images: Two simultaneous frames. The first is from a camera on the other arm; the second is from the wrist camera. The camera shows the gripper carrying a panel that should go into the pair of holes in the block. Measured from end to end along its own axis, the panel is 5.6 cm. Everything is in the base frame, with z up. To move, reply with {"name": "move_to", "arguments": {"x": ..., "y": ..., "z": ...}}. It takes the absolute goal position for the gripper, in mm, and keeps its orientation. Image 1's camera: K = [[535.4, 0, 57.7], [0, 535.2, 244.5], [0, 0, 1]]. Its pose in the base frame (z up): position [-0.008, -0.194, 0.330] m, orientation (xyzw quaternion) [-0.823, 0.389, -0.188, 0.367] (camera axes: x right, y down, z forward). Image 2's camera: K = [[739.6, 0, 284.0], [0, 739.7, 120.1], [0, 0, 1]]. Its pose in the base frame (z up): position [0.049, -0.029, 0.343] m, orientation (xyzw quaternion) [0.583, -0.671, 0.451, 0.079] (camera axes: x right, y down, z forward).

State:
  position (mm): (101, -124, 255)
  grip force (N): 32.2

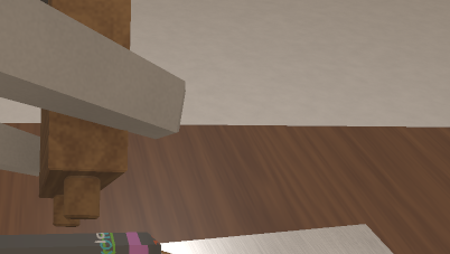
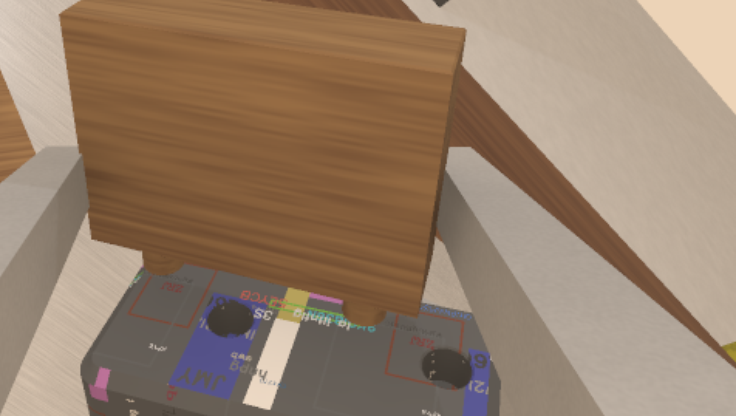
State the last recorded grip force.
32.2 N
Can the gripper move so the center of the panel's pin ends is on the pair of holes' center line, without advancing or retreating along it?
{"name": "move_to", "arguments": {"x": 88, "y": -129, "z": 266}}
